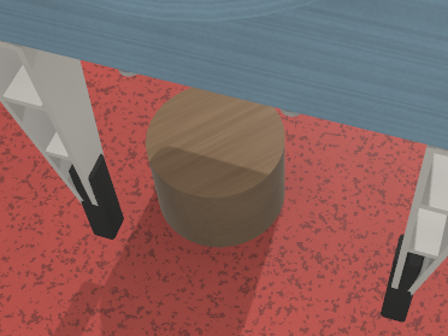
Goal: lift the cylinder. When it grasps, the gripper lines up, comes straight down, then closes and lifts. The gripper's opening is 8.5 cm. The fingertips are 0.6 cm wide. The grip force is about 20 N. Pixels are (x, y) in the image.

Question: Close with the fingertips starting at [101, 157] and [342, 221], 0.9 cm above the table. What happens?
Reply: It's held firmly, and lifts cleanly.
